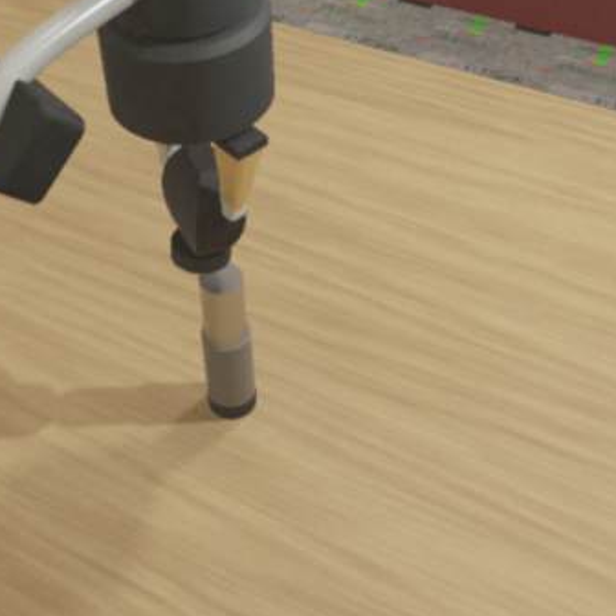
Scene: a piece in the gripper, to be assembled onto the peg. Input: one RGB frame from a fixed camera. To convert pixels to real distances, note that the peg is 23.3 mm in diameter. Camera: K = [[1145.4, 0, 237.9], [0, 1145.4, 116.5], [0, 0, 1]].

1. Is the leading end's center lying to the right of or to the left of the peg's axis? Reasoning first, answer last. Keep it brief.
Leading end at [200, 255], peg at [220, 277]
Gap along the axis ≈ 16.8 mm
Pushed straight on, it lands at [203, 278]
Its miss has a component of 17.4 px left
Scale that way ≈ 1.95 px/mm
Offset = 17.4 / 1.95 = 8.9 mm
Final answer: left

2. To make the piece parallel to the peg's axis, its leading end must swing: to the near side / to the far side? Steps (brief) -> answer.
If it were straight, the piece would be seen about 46° from end-on
It's seen about 51° from end-on
Its tail end leans 51 - 46 = 5° to the far side, so its leading end points to the near side
Final answer: far side
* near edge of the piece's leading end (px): [203, 274]
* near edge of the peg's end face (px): [222, 293]
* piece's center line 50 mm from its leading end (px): [204, 173]
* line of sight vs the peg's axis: 45°
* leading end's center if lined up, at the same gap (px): [218, 254]
